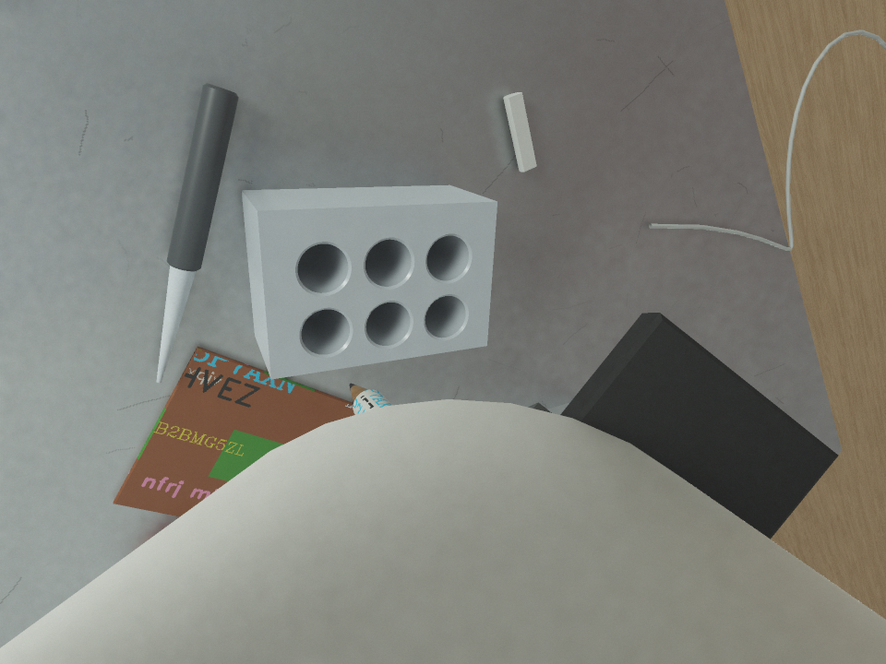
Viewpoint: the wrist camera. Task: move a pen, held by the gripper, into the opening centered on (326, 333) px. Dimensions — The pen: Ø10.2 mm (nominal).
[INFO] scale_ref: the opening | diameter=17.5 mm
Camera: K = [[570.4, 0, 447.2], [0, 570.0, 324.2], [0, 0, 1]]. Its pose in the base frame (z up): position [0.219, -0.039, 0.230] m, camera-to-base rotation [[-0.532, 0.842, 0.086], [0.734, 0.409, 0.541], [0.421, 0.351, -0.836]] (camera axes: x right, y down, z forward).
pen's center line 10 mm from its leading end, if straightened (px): (359, 398)
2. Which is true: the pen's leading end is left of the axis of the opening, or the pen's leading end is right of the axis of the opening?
right
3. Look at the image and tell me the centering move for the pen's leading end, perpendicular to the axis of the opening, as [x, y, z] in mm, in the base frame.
[-7.3, -7.6, 0.0]
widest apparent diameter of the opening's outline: 50 px
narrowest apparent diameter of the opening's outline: 44 px
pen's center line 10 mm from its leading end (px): (361, 396)
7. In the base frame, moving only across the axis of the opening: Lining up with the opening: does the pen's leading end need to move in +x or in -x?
-x
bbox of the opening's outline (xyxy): [302, 310, 350, 355]
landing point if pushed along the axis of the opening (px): (334, 358)
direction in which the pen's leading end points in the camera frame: [-0.47, -0.28, 0.84]
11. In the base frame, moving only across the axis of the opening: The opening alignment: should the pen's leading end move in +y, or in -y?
-y
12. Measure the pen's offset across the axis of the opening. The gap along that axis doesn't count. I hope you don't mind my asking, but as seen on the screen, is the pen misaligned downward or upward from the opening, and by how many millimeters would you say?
Downward, 10 mm
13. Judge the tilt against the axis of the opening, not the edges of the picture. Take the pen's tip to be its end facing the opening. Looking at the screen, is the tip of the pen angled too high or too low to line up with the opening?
Too low
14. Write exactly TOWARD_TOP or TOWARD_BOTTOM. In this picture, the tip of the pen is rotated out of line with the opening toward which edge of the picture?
TOWARD_BOTTOM
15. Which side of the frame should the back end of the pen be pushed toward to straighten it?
Left
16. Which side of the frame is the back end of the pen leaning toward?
Right
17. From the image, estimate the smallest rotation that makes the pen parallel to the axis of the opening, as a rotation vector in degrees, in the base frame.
[0, 5, 0]
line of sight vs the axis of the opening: 26°
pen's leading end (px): (350, 384)
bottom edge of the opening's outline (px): (328, 355)
